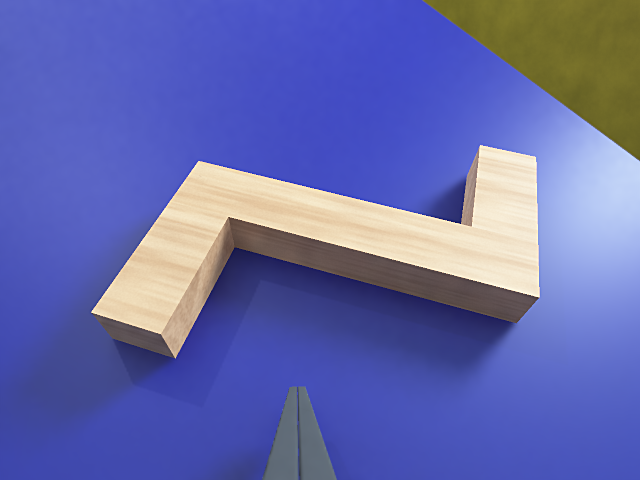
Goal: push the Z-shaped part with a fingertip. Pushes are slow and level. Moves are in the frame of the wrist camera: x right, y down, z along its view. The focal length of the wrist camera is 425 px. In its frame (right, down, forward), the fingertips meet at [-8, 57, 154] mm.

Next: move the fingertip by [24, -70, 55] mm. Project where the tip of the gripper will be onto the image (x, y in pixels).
[351, 213]

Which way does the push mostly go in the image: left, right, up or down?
up

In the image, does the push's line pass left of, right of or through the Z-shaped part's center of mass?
Through it

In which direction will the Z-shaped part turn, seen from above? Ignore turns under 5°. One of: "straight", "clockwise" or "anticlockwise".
straight
